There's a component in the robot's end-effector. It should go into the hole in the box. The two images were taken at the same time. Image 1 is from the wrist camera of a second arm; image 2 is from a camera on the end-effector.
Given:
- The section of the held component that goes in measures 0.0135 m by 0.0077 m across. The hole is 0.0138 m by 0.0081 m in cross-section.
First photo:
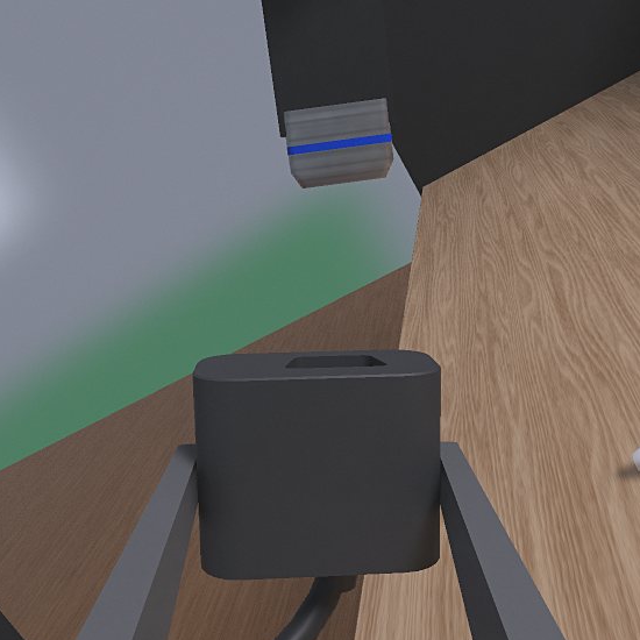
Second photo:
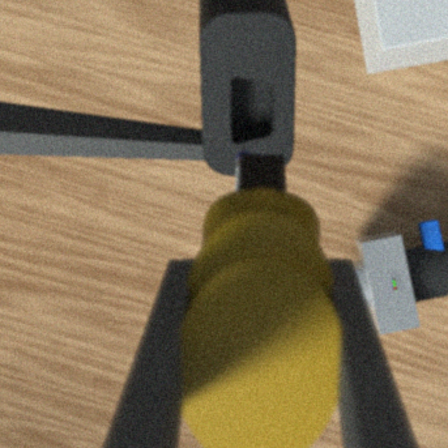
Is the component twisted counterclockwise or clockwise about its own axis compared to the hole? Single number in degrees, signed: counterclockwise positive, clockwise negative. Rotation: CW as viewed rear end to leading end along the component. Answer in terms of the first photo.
-3
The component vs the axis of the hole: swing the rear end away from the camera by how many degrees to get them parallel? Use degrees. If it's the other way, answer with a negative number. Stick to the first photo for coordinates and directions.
+4
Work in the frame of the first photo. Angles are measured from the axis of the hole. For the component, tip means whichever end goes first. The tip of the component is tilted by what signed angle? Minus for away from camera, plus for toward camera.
-4°
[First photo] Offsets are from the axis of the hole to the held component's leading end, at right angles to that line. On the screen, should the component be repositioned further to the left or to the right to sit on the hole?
It should be repositioned further to the left.
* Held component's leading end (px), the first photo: (343, 182)
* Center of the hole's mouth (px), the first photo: (334, 361)
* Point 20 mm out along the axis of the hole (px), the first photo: (332, 215)
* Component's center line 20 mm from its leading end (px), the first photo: (323, 24)
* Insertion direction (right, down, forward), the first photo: [0.02, 0.99, 0.16]
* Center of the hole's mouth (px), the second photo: (252, 110)
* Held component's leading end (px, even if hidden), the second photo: (259, 181)
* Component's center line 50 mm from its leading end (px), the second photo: (259, 352)
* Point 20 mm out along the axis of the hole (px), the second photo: (258, 160)
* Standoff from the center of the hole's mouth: 24 mm
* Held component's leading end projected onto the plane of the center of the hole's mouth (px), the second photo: (251, 118)
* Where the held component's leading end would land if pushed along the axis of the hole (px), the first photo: (345, 361)
